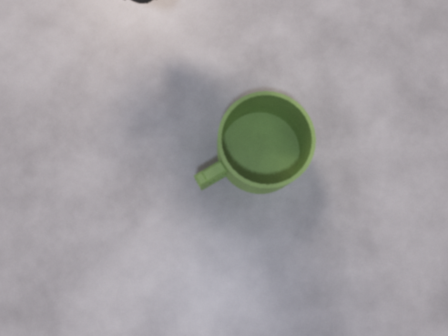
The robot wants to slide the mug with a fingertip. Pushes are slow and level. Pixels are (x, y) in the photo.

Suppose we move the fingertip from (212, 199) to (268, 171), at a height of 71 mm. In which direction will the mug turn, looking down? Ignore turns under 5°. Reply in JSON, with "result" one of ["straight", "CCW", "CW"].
{"result": "CCW"}
